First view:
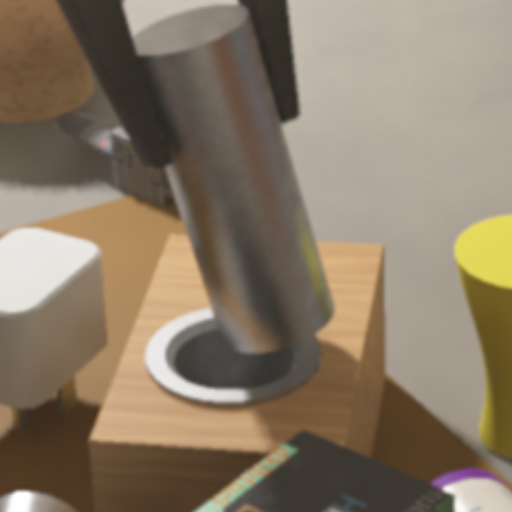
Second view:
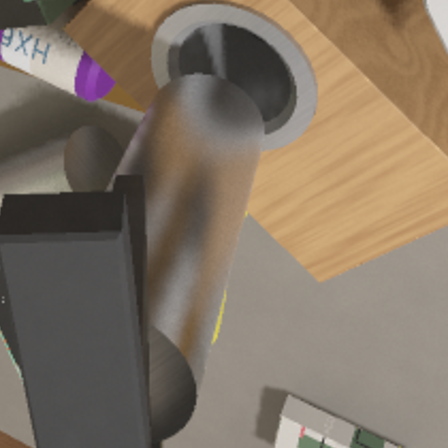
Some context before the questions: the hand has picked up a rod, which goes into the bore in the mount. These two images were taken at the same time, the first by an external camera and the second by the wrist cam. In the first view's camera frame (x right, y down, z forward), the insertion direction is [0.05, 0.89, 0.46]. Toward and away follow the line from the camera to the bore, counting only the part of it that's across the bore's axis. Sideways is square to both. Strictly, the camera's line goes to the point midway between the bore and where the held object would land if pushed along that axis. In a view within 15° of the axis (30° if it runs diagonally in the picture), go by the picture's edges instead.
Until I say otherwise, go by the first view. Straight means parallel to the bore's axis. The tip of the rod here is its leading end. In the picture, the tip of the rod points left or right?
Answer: right

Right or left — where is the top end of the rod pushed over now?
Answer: It is pushed over to the left.

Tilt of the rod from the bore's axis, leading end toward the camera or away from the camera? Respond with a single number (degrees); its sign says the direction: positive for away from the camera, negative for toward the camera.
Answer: -5.7

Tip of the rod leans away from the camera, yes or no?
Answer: No

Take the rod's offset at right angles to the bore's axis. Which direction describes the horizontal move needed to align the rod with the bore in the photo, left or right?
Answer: Left

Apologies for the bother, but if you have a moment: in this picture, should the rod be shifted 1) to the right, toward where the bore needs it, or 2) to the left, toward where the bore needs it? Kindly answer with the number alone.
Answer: 2

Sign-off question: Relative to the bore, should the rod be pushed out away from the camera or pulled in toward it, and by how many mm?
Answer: In toward the camera, 2 mm

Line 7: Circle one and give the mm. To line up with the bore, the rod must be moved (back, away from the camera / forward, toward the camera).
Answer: Forward, toward the camera, 2 mm
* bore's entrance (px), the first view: (233,351)
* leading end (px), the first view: (277,322)
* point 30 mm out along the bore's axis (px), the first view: (227,236)
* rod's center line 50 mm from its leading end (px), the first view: (216,122)
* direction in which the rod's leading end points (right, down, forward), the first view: [0.28, 0.89, 0.35]
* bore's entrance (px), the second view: (229,80)
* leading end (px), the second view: (205,126)
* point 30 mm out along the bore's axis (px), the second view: (173,166)
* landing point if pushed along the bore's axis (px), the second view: (215,110)
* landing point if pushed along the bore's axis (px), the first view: (278,345)

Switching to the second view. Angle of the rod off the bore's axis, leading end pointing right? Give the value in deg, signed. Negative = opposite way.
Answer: -6.6

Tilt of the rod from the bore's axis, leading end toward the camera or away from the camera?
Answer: away

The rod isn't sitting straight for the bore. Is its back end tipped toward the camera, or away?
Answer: Toward
